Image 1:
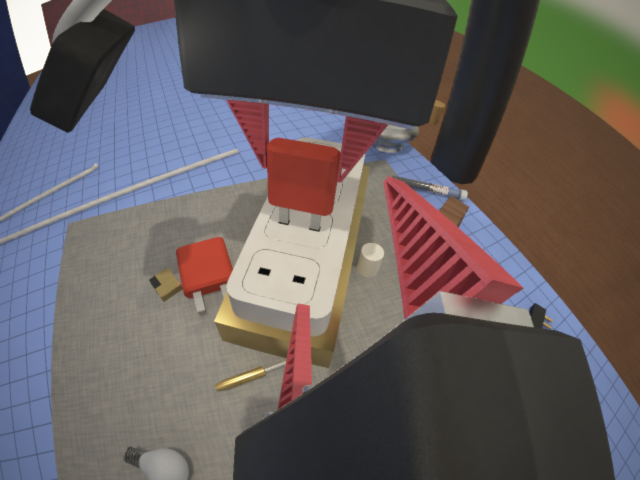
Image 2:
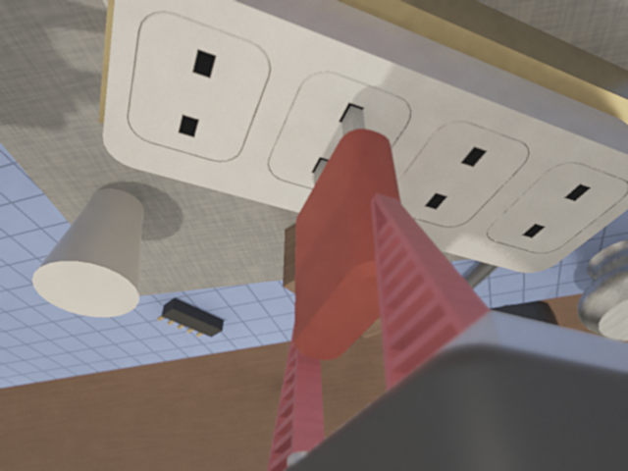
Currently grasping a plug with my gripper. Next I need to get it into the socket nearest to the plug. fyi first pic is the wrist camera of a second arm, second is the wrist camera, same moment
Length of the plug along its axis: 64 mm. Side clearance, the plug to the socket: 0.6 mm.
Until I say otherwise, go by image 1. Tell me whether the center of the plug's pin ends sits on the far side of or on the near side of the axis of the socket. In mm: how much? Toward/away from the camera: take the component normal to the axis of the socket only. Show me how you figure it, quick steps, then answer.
Image 1: tip at (299, 224), socket at (299, 225)
Image 2: tip at (336, 142), socket at (336, 142)
Let g be the gap along the axis, d the offset away from image 1's camera, and s the offset to the right in image 1
s ≈ 0.0 mm
In image 1 it looks 0.4 mm out along the axis: 0.69 g + 0.73 d = 0.4
In image 2 it looks 0.3 mm across the axis (right is positive): 0.97 d - 0.25 s = 0.3
Solving: g = 0.3 mm, d = 0.3 mm
=> far side, 0.3 mm

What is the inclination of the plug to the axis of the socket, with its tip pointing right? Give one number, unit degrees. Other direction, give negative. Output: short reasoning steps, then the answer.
Tip at (299, 224)
50 mm back along its center line: (302, 166)
If it were straight, that would be at (302, 166)
The difference has a component of 0.4 px right
At about 1.7 px/mm, that's 0.4 / 1.7 = 0.2 mm
Its tail end leans asin(0.2 / 50) = 0° that way
=> 0

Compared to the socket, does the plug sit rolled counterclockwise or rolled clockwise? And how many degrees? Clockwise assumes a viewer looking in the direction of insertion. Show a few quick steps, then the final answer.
Across its tip, its midline runs from (279, 220) to (319, 228)
Matched to the socket, that would run from (279, 220) to (319, 228)
So it's rolled about 0°
=> 0 degrees
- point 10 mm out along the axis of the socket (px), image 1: (299, 214)
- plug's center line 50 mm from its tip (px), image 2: (345, 273)
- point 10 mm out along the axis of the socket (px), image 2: (337, 163)
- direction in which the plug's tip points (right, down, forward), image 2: [-0.01, -0.77, 0.64]
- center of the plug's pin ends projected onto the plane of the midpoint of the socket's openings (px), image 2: (336, 142)
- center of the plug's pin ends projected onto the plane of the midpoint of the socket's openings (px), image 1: (299, 224)
